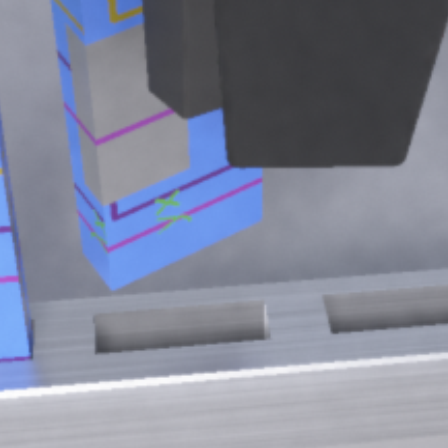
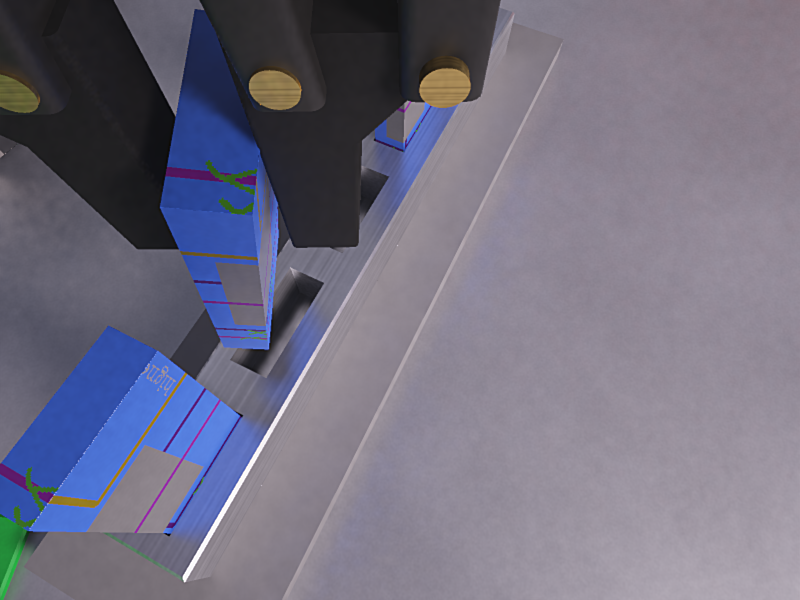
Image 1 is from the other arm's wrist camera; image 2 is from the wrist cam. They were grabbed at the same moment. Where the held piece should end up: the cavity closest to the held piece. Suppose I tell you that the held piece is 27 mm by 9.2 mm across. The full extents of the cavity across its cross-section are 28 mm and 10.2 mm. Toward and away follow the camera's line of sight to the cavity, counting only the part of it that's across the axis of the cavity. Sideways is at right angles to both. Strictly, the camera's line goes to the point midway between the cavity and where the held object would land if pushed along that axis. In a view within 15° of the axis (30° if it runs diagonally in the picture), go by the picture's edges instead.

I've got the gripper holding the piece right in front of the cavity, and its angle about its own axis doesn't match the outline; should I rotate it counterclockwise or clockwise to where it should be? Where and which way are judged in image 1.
Rotate it 27° clockwise.
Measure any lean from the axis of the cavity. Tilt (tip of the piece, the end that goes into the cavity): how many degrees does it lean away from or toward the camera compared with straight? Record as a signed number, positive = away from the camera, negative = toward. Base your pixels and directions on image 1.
12°
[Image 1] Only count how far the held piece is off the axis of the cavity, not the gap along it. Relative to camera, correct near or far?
Near
